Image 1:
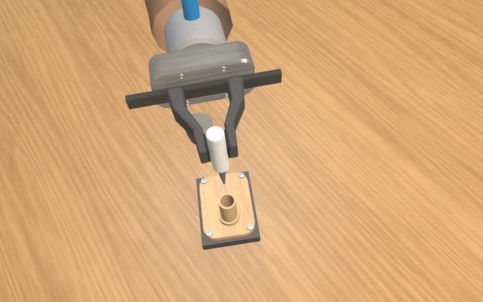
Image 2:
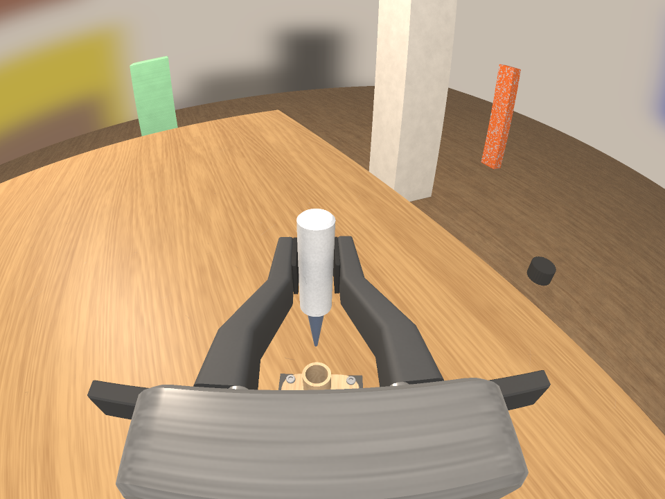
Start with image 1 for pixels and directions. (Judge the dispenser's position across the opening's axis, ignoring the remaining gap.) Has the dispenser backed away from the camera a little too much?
Yes
